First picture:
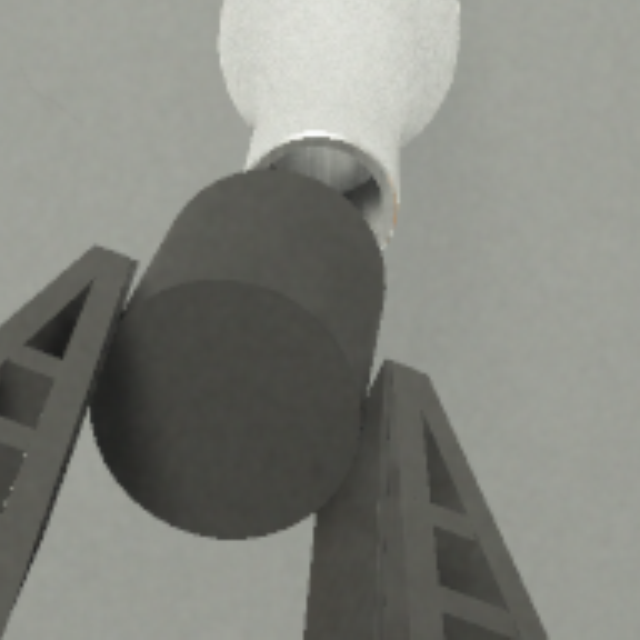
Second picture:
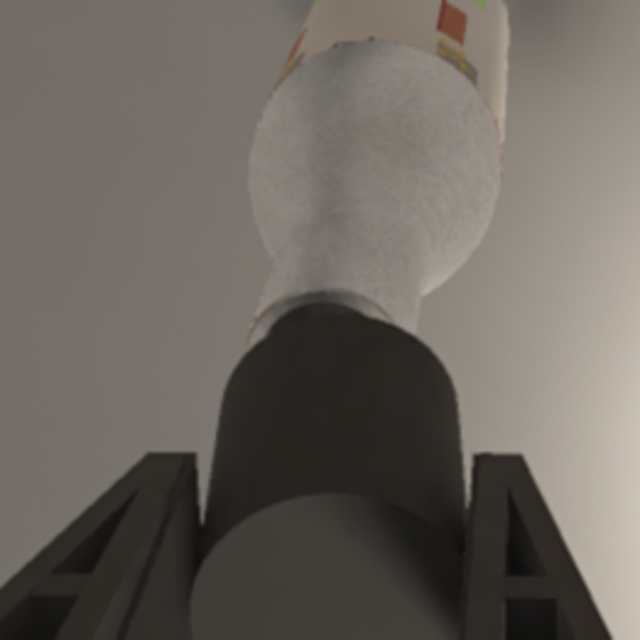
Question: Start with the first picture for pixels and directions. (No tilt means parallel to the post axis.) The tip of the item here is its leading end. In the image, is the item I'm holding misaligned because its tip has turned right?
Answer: Yes

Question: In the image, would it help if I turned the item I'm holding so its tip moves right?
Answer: No

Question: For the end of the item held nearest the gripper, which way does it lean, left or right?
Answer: left

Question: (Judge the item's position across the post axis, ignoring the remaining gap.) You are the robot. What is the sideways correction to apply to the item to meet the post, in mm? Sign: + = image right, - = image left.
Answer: +3.3 mm

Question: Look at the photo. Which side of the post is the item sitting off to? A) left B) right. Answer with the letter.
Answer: A

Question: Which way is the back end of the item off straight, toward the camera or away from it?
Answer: Toward the camera, by 5°.

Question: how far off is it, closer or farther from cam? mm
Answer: farther, 1.2 mm
